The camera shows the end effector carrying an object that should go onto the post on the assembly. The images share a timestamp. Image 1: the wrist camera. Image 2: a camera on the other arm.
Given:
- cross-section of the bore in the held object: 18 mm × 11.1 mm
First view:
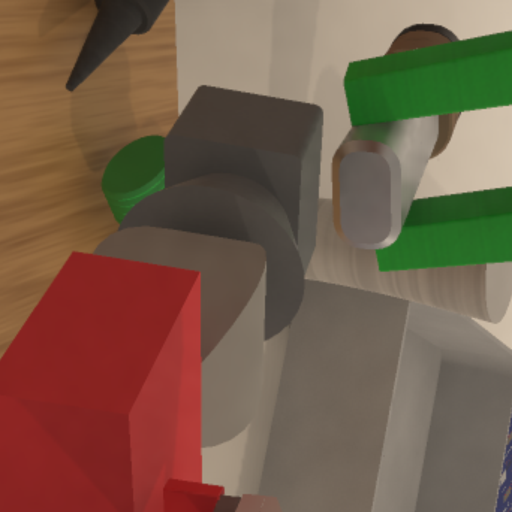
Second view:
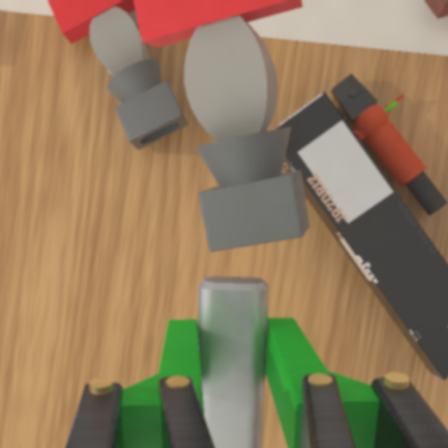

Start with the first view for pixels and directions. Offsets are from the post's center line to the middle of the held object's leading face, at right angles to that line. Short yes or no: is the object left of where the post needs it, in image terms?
Yes

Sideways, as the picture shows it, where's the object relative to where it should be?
Too far left

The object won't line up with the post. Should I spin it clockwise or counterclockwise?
Spin it 7.4° counterclockwise.

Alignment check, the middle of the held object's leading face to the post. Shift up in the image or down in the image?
Down

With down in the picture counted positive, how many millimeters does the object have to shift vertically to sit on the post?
6.7 mm

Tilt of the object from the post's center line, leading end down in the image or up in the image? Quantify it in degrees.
11.9 deg up

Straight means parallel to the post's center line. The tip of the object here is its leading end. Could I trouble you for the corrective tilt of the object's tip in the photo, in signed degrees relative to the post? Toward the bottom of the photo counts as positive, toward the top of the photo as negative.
+11.9°

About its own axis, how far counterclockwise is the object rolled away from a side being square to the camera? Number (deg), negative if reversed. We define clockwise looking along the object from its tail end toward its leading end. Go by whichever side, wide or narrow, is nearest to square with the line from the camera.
20.4

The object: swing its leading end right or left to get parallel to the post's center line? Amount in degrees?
1.3 deg left

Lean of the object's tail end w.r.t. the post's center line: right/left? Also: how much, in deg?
1.3 deg left
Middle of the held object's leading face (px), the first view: (258, 171)
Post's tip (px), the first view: (365, 198)
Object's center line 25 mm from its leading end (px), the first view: (213, 263)
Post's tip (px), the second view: (233, 279)
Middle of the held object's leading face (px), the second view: (260, 239)
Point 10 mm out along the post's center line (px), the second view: (234, 240)
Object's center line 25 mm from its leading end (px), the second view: (243, 144)
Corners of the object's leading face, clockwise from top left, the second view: (208, 252), (223, 241), (310, 226), (303, 237)
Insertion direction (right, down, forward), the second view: [0.00, 0.96, 0.27]
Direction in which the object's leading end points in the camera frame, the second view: [0.20, 0.95, 0.22]
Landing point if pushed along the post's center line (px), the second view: (259, 269)
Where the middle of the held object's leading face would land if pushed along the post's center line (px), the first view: (271, 155)
